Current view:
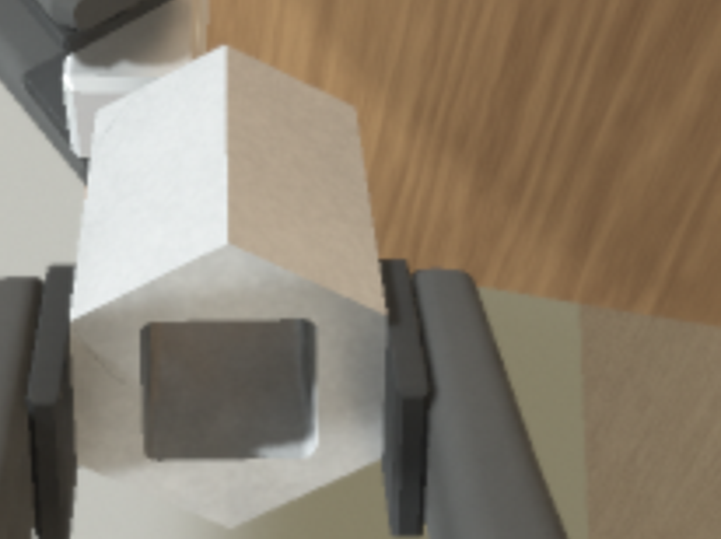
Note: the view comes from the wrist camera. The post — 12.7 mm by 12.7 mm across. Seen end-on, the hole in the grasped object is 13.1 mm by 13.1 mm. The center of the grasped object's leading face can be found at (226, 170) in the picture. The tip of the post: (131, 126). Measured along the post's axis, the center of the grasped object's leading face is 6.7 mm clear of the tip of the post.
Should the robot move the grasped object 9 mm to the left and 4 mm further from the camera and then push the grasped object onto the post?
Not yet. Swing the grasped object's tail end 19.8° further from the camera, pivoting on its leading end. Then make that move, and push it straight on.
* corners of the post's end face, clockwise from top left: (71, 91), (185, 93), (188, 160), (80, 158)
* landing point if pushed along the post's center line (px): (229, 108)
